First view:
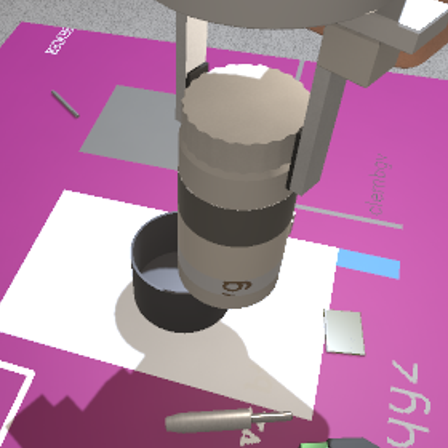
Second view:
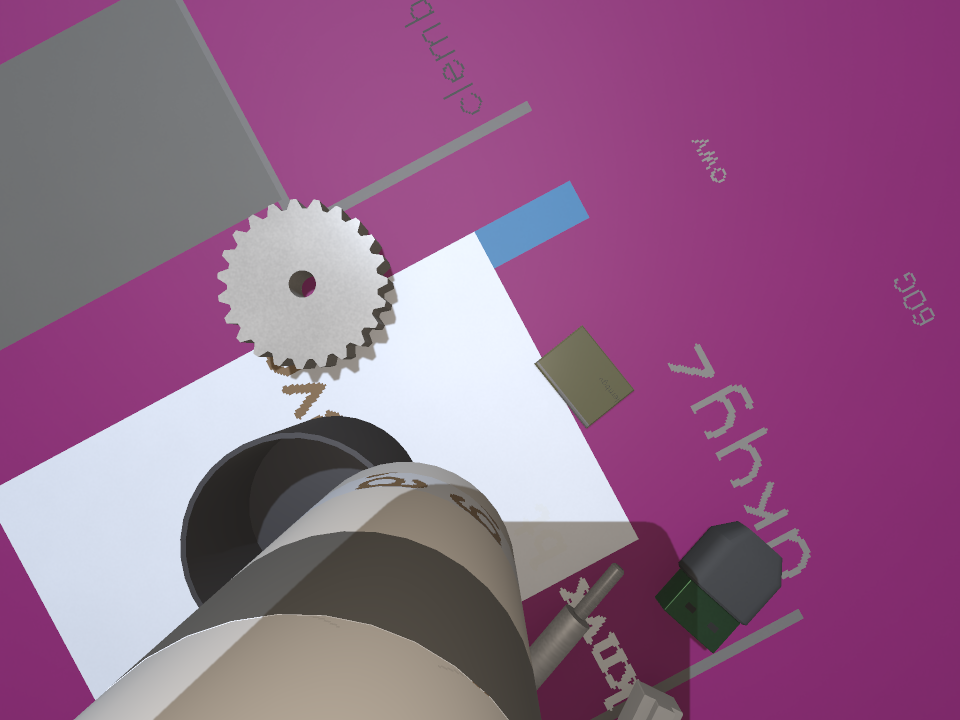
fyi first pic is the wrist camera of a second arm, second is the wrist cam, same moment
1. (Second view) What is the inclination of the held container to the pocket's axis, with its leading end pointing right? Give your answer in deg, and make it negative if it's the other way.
0

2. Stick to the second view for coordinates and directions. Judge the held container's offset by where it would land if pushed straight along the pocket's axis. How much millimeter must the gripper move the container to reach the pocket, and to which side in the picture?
26.6 mm to the left

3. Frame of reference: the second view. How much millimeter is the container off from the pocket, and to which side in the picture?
26.6 mm to the right

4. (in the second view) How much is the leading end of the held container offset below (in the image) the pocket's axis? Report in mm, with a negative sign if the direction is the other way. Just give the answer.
0.4
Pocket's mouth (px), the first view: (183, 250)
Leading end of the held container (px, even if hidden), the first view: (227, 269)
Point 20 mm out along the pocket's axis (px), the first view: (184, 222)
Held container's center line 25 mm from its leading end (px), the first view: (231, 232)
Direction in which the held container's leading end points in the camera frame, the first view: [0.06, 0.64, 0.77]
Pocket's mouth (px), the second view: (293, 546)
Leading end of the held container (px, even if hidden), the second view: (407, 566)
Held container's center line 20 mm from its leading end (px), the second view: (389, 617)
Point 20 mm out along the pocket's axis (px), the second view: (253, 586)
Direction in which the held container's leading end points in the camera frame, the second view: [0.00, 0.00, 1.00]
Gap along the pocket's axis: 10.3 mm
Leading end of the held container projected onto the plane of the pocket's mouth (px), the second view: (413, 547)
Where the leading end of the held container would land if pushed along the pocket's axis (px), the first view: (226, 283)

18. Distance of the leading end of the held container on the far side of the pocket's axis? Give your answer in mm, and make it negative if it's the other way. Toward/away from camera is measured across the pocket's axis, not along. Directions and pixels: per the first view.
-17.2

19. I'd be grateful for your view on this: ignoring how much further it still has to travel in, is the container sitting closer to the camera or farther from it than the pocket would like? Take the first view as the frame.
closer
